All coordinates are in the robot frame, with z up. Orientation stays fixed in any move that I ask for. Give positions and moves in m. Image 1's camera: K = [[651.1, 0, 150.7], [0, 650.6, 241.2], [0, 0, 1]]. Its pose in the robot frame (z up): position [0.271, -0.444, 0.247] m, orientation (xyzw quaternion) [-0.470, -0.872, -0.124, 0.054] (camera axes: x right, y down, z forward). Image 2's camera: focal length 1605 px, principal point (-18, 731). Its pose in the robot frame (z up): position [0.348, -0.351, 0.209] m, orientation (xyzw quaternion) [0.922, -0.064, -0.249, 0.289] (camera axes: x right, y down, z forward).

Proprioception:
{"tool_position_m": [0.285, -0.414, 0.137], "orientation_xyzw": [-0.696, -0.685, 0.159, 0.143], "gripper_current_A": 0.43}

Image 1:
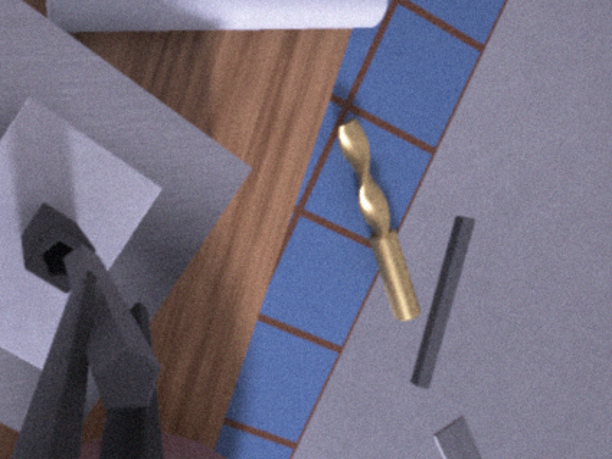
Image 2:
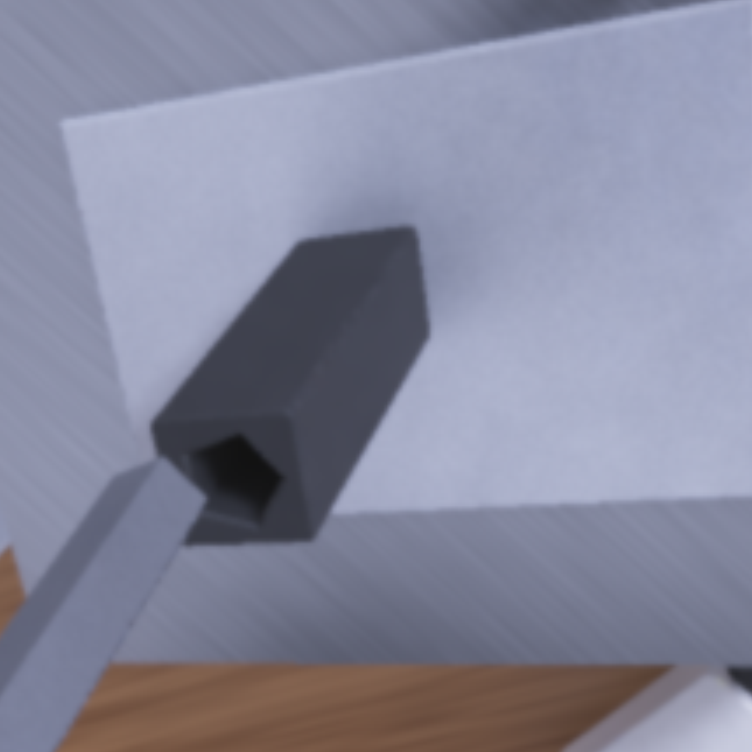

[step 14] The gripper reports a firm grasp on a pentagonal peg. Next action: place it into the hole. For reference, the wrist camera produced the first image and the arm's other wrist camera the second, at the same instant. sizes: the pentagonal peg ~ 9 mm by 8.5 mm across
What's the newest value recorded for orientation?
[-0.696, -0.685, 0.159, 0.143]
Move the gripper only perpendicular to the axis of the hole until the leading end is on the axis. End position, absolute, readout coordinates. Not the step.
[0.288, -0.417, 0.137]
